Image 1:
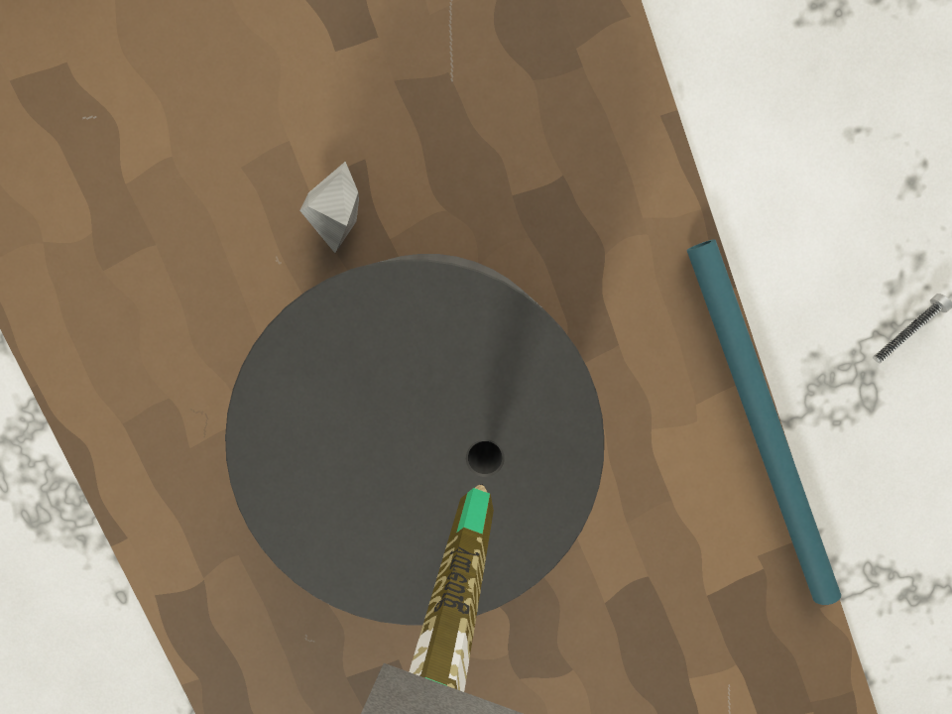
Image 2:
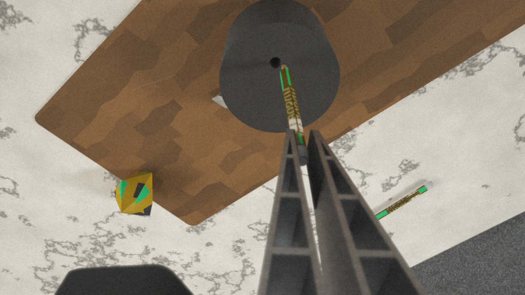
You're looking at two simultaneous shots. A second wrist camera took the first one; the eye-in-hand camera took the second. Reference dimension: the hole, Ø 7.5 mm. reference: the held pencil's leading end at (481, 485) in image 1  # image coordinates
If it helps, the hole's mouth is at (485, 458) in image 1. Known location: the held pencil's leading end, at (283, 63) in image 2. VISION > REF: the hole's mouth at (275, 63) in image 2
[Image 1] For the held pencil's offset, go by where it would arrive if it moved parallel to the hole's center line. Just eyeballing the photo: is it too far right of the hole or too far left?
It's too far left.

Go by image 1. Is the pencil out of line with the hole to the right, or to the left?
left

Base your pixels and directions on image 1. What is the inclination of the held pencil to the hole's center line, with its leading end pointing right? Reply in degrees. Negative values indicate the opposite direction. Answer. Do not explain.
6

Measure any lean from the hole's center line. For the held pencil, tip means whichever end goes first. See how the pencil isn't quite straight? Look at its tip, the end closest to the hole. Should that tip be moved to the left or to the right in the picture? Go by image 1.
Left

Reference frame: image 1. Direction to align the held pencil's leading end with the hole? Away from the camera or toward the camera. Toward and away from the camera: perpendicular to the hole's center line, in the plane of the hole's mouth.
toward

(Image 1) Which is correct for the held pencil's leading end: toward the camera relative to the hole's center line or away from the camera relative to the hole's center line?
away
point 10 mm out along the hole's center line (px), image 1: (486, 473)
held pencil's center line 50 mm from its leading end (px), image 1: (454, 602)
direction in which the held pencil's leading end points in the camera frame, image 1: [0.09, -0.17, 0.98]
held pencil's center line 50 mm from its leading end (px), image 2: (292, 109)
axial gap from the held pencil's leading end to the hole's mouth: 3.1 mm
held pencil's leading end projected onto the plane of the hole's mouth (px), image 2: (283, 61)
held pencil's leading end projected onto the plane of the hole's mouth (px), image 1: (481, 480)
